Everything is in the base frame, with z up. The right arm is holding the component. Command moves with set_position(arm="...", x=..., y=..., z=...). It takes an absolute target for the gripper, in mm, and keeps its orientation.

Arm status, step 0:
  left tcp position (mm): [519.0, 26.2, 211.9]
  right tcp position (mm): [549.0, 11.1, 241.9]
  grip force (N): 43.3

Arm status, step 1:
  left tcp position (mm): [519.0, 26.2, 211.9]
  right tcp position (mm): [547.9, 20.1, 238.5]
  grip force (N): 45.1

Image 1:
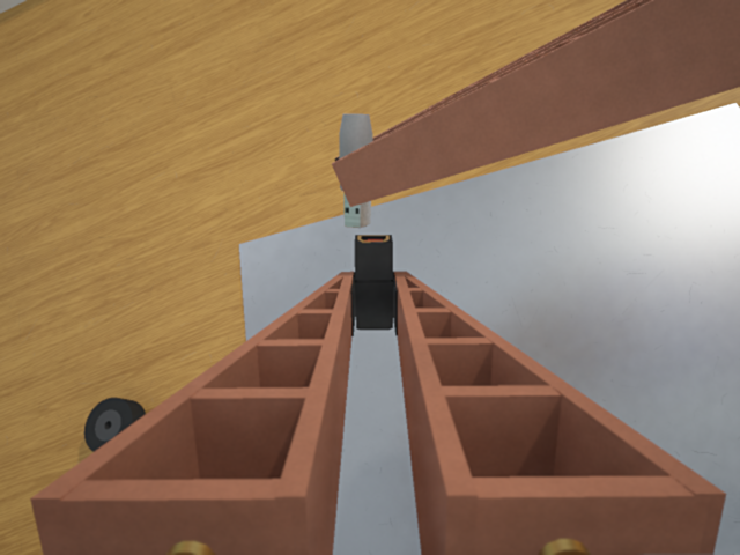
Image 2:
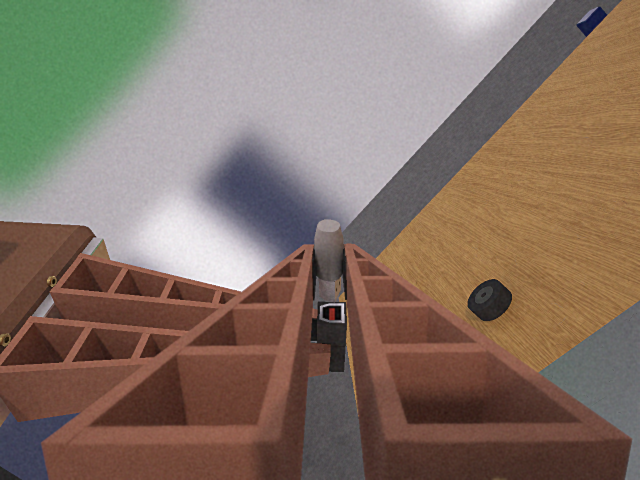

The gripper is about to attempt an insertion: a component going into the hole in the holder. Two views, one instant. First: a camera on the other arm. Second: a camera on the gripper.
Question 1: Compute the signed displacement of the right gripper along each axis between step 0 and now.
[-1.1, 9.0, -3.4]
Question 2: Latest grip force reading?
45.1 N
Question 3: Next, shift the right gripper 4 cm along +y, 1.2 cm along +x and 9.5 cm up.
set_position(arm="right", x=559.9, y=60.1, z=333.5)
